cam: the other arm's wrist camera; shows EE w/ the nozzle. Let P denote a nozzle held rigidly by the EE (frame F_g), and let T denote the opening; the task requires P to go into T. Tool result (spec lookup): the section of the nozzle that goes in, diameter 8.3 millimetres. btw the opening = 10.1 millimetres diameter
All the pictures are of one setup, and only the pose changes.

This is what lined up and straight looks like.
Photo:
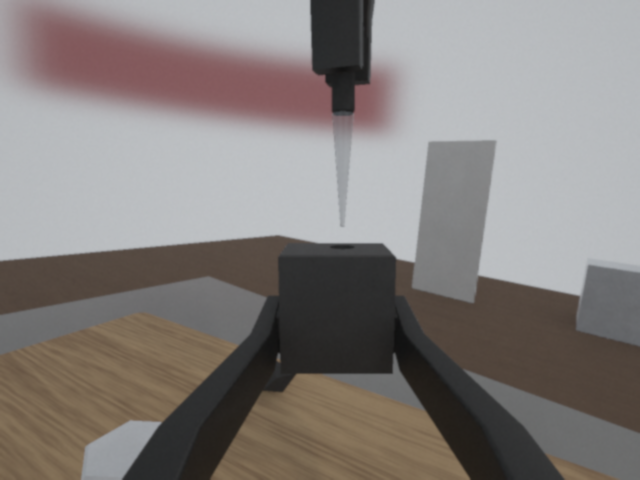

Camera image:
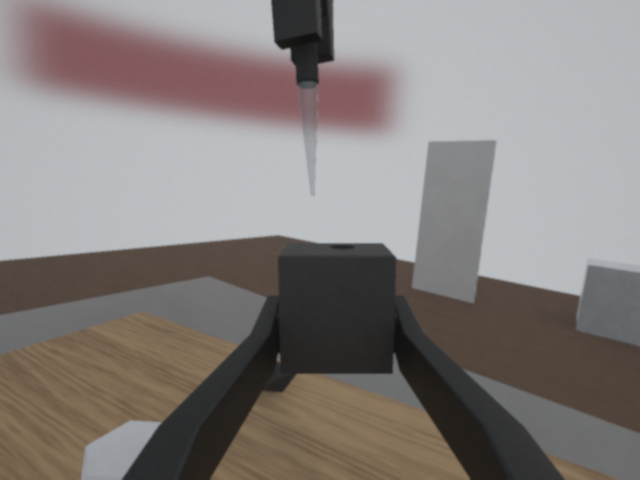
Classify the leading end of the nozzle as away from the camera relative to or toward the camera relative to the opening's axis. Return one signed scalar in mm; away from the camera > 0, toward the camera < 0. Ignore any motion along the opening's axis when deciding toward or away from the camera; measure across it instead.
2

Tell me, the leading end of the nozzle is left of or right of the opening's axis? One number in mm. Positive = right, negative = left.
-12
